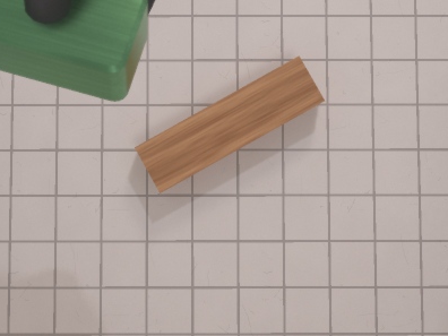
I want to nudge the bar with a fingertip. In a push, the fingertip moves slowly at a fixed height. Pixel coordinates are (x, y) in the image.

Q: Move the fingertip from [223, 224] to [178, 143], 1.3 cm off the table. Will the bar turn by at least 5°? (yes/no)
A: yes
